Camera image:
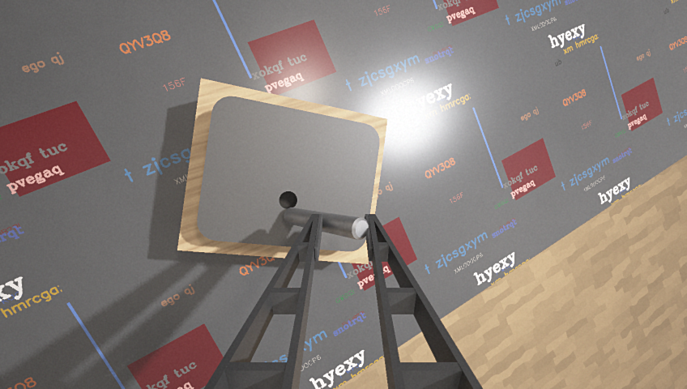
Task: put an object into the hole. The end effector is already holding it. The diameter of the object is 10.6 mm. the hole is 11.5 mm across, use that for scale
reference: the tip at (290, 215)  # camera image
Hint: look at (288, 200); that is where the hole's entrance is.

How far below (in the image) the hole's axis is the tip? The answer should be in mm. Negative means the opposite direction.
9.6

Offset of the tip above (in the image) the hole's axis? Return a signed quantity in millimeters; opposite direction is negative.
-9.6

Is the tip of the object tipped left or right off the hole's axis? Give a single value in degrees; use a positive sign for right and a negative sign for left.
-24

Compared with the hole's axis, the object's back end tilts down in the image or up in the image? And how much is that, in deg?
1° down
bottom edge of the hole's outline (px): (288, 209)
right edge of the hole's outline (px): (297, 200)
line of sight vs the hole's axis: 7°
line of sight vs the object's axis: 31°

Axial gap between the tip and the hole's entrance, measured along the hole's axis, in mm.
Hard to tell when looking along the axis: about 0 to 11 mm. A look from the side would help.
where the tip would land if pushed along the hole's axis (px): (290, 215)
